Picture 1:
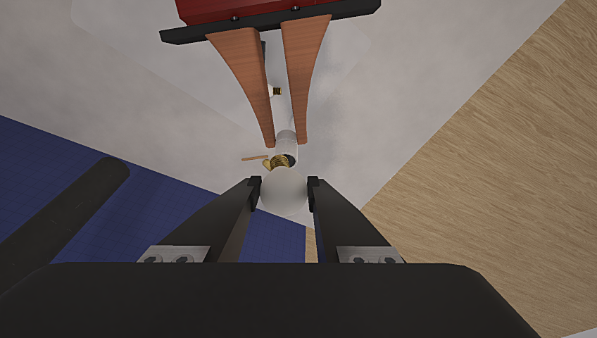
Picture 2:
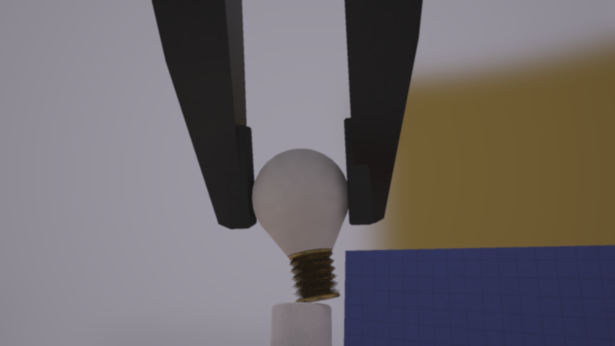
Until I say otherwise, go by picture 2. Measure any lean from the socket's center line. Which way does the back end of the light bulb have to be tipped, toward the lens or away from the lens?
Away from the lens

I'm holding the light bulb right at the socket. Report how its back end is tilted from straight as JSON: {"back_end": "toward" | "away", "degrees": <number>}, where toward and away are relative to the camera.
{"back_end": "toward", "degrees": 6}

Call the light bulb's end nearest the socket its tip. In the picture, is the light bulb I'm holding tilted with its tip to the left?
No

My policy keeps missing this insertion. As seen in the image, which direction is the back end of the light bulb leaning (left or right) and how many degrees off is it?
Left, 10 degrees

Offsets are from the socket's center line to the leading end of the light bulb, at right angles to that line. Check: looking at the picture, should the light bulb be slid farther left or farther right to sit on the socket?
Farther left

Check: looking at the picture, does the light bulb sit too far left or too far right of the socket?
Too far right

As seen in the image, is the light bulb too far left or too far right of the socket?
Too far right

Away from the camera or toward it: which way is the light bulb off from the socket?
toward
